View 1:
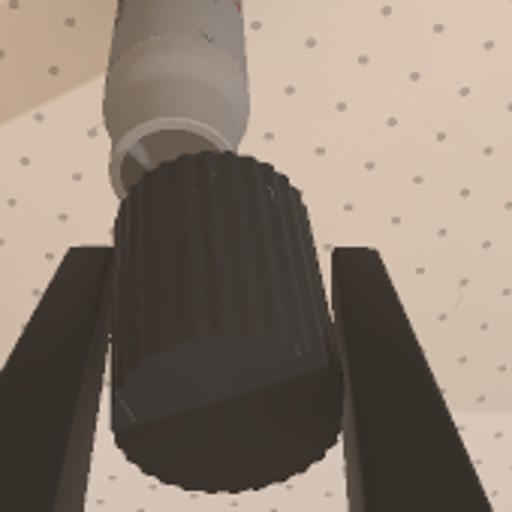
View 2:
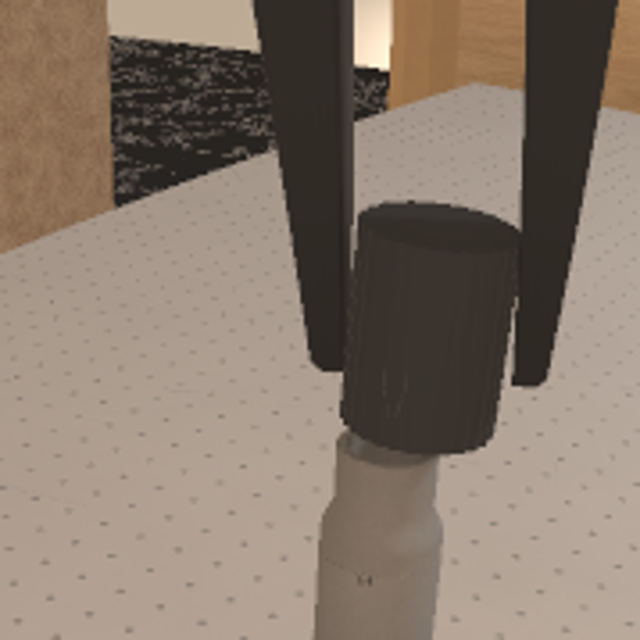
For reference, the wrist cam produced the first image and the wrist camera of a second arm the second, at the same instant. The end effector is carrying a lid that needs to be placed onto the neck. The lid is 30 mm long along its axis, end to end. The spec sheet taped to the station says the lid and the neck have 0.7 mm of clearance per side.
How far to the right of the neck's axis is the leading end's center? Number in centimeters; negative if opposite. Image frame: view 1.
0.45
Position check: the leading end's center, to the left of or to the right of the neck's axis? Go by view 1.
right
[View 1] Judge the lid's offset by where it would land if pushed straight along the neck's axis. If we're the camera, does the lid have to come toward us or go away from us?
toward us
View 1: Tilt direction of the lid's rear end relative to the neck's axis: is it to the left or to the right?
right
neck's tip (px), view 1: [173, 174]
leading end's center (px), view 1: [211, 231]
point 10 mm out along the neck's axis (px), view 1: [172, 224]
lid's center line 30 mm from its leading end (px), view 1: [229, 418]
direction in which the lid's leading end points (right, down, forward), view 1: [-0.09, -0.43, 0.90]
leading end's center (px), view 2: [417, 420]
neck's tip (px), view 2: [388, 444]
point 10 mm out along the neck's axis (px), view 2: [392, 384]
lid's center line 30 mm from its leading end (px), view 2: [441, 227]
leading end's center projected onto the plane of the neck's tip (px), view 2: [413, 458]
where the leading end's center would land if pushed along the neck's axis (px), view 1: [211, 200]
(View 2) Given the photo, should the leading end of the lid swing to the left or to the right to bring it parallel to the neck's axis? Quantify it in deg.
right, 3°
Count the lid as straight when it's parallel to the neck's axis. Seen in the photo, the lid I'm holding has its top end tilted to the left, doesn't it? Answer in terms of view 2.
No
